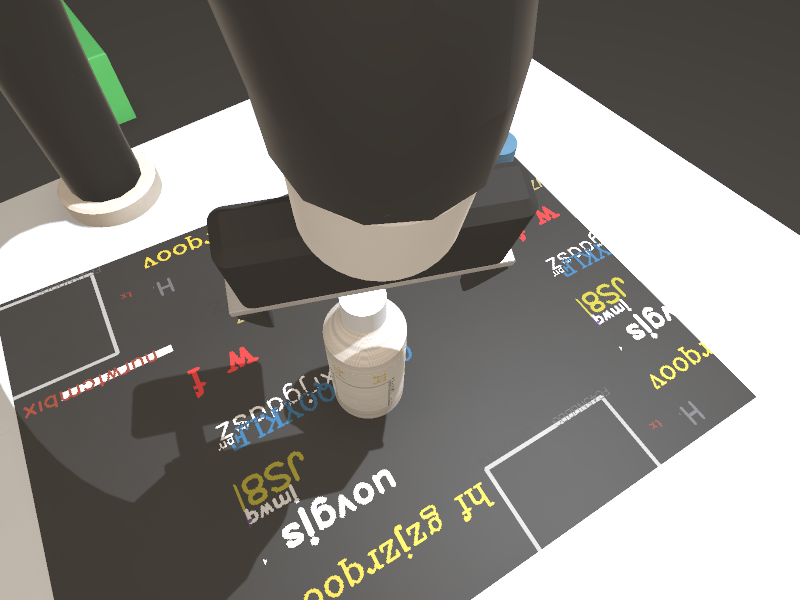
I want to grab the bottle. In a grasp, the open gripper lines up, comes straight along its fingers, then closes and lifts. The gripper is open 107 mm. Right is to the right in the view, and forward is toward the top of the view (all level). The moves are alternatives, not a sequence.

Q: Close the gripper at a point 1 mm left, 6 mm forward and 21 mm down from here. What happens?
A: It's held firmly, and lifts cleanly.

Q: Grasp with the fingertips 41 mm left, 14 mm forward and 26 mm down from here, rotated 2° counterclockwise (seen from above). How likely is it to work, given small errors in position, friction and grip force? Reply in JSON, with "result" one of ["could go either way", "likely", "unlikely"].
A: {"result": "could go either way"}

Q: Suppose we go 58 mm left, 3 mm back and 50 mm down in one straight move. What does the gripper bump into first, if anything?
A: The bottle
